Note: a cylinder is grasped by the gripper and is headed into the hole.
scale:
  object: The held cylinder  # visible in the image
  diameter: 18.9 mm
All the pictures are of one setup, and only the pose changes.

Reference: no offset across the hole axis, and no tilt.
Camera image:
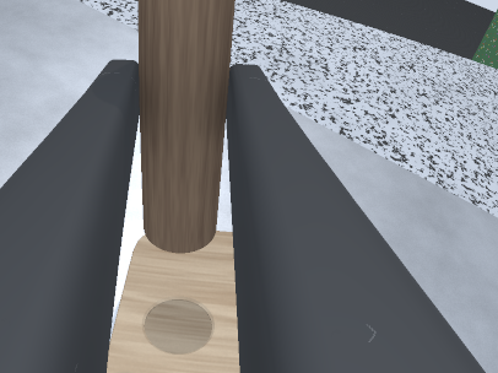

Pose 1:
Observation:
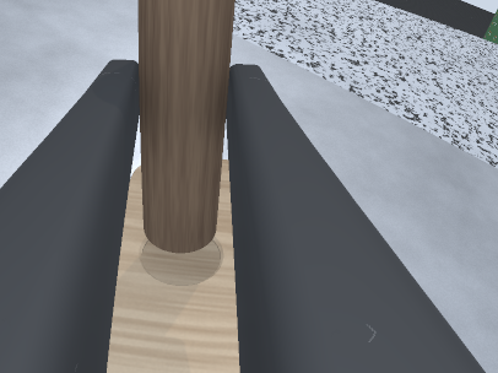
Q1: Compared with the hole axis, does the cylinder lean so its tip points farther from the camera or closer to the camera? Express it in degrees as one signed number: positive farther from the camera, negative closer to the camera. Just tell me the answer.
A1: 1

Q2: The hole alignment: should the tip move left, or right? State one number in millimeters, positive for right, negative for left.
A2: 0.5

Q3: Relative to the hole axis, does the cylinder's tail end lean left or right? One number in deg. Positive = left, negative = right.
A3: 0

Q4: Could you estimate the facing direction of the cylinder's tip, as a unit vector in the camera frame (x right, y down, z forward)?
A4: [-0.05, 0.86, 0.51]
